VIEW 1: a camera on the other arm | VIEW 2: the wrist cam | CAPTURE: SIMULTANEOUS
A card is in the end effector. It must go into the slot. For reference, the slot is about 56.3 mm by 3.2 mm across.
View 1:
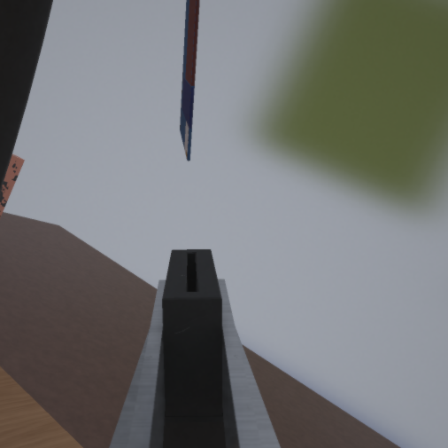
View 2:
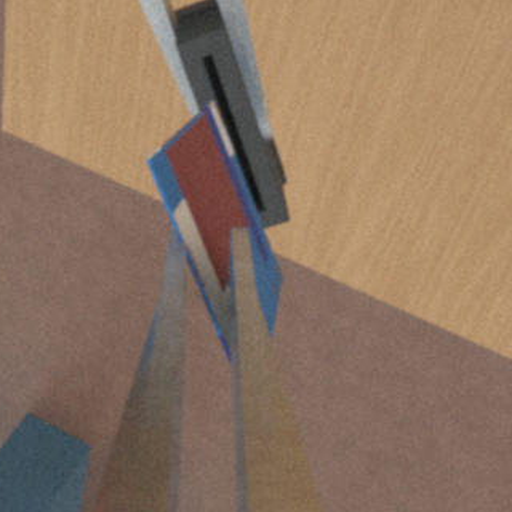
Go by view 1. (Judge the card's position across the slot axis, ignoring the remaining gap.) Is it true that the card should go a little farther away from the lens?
No
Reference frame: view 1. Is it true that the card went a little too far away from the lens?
Yes
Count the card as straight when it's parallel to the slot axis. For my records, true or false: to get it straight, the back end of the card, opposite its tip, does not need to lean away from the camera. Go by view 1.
False
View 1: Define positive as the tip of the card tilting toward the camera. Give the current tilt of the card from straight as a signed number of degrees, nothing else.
-11
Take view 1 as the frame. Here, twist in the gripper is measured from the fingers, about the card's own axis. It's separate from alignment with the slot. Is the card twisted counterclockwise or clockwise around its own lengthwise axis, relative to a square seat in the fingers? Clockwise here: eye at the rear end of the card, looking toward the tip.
Counterclockwise
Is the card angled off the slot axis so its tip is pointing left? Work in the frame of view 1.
Yes
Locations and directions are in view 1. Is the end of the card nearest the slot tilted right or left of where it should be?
left
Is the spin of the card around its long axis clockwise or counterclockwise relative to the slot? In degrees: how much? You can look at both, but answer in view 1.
Counterclockwise, 4°
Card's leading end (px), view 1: (184, 143)
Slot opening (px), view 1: (191, 268)
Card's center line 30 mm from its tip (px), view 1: (189, 43)
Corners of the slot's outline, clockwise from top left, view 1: (187, 252), (195, 252), (197, 291), (186, 291)
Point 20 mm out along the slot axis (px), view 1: (190, 210)
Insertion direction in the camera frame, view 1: [0.02, 0.98, 0.21]
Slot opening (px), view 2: (235, 136)
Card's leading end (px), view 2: (247, 190)
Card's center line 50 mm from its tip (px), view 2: (226, 239)
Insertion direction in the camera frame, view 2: [0.03, -0.40, 0.92]
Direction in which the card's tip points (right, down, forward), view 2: [0.16, -0.24, 0.96]
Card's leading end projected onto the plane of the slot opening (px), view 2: (242, 141)
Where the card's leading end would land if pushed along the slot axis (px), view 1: (186, 267)
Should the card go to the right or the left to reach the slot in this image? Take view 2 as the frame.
The left
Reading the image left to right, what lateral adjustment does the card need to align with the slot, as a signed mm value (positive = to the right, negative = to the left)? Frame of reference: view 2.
-2.3 mm
